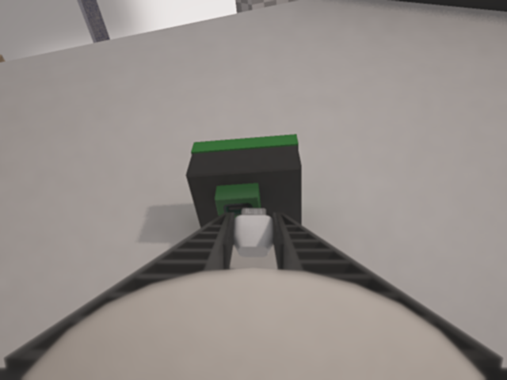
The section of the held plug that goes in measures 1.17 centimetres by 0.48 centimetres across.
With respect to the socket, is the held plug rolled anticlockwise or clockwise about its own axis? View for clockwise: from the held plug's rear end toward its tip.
clockwise
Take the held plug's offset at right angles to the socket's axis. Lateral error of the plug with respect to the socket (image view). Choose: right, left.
Right
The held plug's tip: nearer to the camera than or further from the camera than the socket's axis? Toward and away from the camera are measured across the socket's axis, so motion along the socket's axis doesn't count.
nearer
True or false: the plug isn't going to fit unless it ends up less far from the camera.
False
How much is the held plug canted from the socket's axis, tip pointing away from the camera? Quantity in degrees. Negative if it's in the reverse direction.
-2
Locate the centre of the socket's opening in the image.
[238, 209]
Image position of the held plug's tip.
[253, 211]
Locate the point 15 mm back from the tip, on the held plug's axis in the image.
[253, 234]
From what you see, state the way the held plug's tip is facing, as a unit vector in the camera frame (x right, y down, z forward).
[0.01, -0.65, 0.76]
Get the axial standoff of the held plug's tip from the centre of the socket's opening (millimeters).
2.7
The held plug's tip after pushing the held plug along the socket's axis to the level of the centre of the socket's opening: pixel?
[253, 208]
